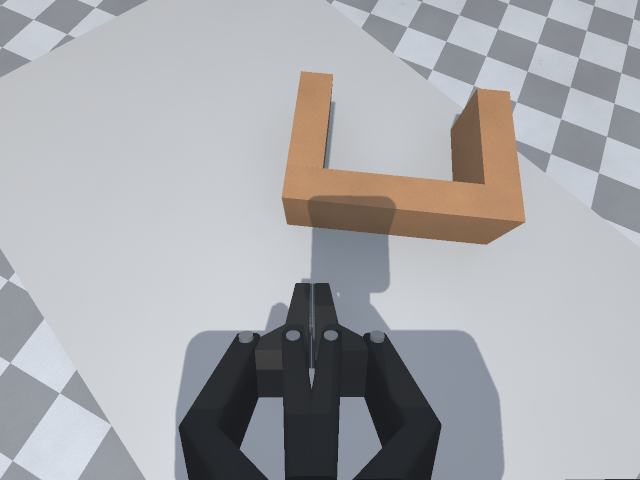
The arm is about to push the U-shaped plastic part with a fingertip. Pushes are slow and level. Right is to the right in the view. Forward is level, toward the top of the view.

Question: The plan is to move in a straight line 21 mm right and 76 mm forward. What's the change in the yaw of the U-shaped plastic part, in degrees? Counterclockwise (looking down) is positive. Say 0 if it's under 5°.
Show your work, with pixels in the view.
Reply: The push goes from (312, 302) to (351, 160).
In the view, it goes mostly up.
The center of mass is at (395, 175).
The push's line passes left of the center of mass.
Pushing up, left of the center of mass, turns it clockwise.
Answer: -27
